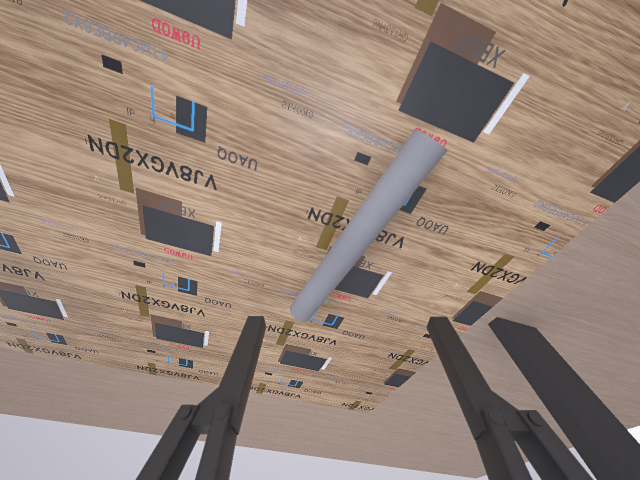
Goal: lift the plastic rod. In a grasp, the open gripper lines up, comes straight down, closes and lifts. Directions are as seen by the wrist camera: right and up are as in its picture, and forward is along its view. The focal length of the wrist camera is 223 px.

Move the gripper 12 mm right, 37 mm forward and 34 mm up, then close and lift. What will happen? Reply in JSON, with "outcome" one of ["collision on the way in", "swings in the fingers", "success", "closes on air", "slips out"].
{"outcome": "closes on air"}
